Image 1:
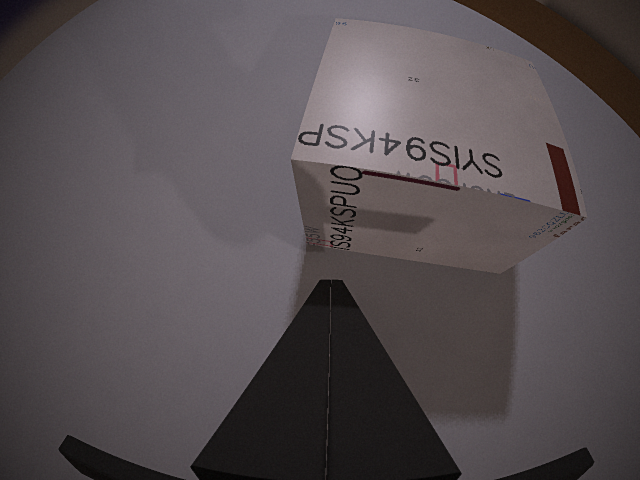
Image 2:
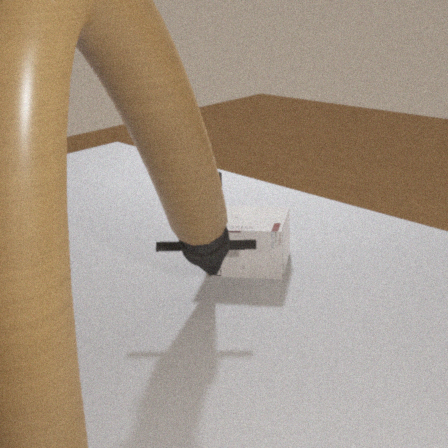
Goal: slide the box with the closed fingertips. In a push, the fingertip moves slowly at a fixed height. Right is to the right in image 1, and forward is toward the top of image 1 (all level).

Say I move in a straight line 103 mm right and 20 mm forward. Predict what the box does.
It slides, and turns counterclockwise by about 10° (seen from above).

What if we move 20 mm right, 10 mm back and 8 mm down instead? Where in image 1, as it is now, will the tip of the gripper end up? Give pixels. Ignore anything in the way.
(372, 306)

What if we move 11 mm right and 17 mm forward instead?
(354, 247)

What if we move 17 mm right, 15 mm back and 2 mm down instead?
(367, 316)
